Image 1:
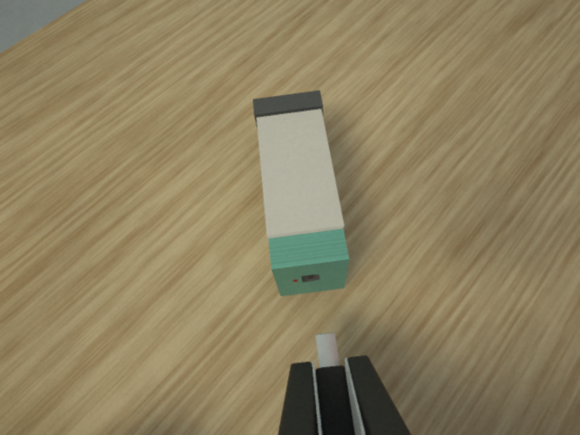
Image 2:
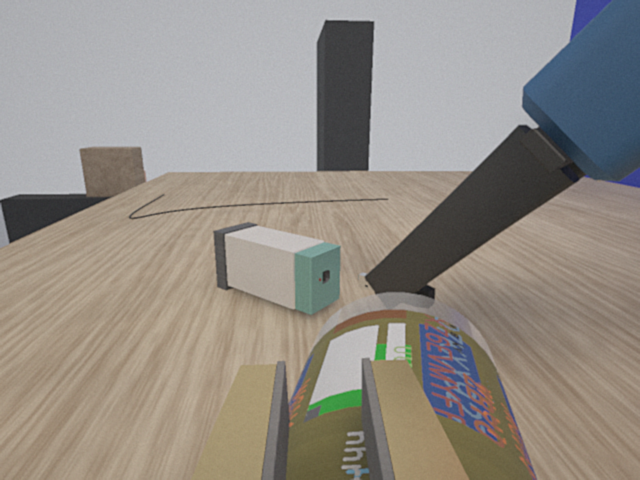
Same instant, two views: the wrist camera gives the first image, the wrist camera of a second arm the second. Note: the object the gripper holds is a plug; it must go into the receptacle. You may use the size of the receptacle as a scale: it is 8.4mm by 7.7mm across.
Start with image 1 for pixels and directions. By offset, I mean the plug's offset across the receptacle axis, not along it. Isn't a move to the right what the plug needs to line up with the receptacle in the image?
No

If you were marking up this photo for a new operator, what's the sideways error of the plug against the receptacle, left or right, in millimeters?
Right, 2.5 mm

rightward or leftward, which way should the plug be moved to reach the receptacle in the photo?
leftward

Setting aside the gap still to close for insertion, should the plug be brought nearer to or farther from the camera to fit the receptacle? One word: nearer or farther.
farther

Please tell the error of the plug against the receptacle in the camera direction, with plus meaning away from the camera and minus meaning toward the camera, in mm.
-3.6 mm

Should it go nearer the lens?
No
